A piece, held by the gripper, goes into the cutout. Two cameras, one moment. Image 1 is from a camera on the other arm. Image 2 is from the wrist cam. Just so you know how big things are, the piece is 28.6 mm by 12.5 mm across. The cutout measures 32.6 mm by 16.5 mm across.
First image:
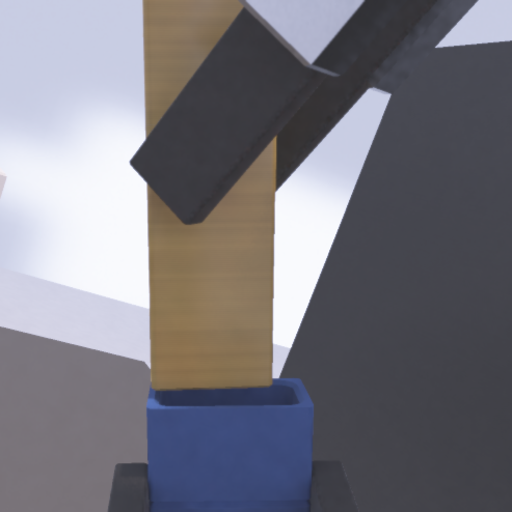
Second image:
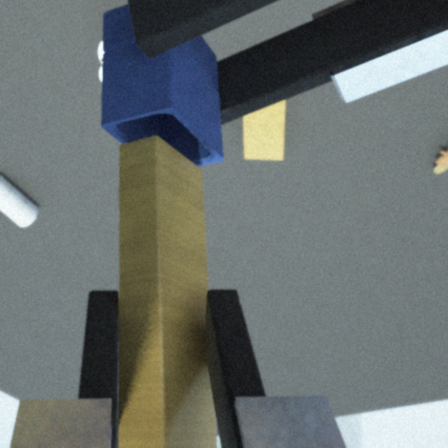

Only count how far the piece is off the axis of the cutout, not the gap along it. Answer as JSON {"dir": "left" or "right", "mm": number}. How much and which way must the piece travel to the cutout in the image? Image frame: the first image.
{"dir": "right", "mm": 4.3}

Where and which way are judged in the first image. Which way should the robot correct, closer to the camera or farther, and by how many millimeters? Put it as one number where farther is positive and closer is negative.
-2.9 mm
